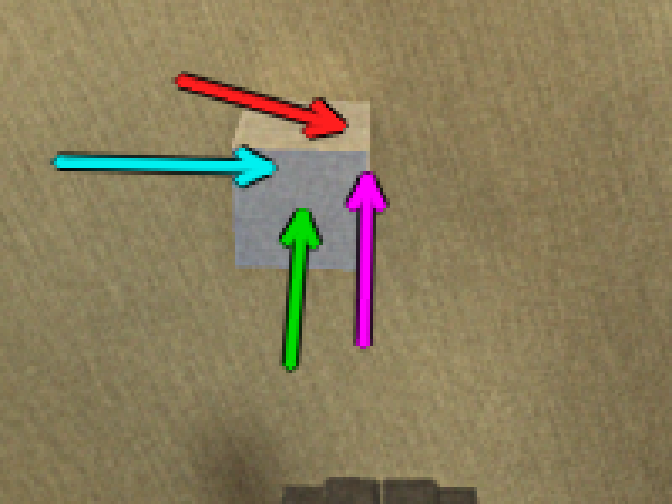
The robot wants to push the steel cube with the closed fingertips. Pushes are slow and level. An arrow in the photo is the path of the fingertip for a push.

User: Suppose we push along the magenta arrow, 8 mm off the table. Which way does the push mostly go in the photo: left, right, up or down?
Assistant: up

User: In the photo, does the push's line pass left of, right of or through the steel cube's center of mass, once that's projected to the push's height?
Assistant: Right of it

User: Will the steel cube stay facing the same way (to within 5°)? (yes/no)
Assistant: no
